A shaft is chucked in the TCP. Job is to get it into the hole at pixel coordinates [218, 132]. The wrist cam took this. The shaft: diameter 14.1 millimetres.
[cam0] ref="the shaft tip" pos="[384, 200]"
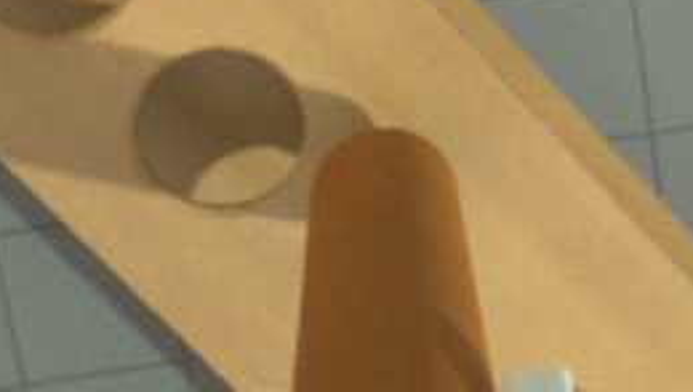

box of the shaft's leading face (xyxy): [310, 127, 458, 272]
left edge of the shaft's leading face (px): [310, 189]
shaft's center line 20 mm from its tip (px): [388, 283]
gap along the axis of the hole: 0.008 m
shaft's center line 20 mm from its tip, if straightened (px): [378, 312]
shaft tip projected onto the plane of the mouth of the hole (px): [386, 164]
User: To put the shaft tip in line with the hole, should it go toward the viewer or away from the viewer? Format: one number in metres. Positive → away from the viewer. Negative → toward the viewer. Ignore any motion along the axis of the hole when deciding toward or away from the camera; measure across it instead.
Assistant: -0.001
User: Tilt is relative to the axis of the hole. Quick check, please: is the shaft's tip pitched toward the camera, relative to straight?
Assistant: No
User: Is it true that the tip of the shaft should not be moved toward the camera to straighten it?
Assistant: No
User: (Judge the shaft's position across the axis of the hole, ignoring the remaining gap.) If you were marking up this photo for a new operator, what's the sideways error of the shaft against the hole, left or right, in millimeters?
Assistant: Right, 17 mm
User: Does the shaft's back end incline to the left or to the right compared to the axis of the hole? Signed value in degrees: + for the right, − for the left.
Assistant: 1
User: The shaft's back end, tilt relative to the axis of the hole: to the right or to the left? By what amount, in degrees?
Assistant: 1° right
